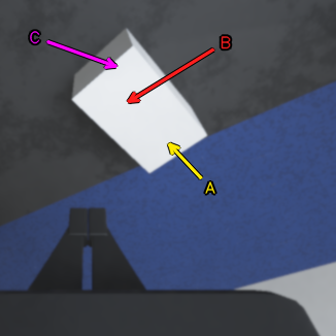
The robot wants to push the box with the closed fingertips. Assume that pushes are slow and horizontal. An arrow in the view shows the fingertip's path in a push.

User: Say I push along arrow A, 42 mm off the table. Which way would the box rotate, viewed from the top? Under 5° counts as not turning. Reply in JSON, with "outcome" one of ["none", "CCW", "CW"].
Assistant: {"outcome": "none"}
